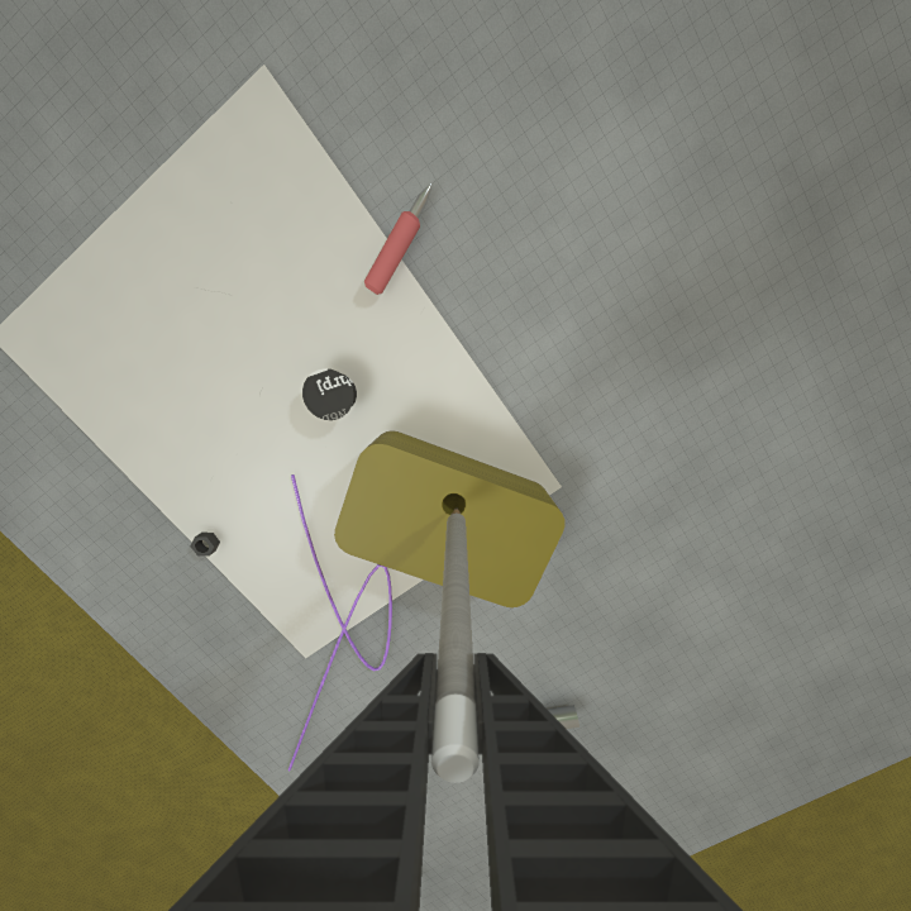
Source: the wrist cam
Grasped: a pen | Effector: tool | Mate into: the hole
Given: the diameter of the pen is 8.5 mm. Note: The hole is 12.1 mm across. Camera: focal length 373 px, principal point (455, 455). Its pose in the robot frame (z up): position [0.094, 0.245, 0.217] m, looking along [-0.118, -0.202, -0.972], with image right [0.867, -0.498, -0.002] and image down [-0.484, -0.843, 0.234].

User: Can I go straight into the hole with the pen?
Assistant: Yes. It's lined up and straight, so slide it straight in.
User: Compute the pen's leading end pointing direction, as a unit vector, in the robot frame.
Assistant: [0.00, 0.00, -1.00]
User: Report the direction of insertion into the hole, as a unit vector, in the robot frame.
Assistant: [0.00, 0.00, -1.00]
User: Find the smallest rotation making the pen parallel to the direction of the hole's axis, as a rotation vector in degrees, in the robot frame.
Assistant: [0, 0, 0]
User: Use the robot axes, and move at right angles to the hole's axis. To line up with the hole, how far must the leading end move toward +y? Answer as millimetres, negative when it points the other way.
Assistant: 0.6
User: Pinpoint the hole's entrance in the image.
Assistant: (453, 504)
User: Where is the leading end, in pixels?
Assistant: (456, 508)
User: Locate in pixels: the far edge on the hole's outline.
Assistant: (453, 515)
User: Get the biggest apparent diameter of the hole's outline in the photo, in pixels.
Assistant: 24 px
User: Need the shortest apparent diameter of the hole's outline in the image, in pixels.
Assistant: 22 px
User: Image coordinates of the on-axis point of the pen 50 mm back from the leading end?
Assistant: (456, 559)
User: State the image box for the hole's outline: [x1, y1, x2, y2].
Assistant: [442, 493, 465, 515]
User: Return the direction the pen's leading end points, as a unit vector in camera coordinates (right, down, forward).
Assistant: [0.00, -0.24, 0.97]
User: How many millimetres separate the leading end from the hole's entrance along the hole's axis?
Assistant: 4.9 mm
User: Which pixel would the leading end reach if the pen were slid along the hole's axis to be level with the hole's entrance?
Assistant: (456, 504)
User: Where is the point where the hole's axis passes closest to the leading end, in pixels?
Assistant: (453, 508)
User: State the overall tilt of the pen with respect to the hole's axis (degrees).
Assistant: 0°
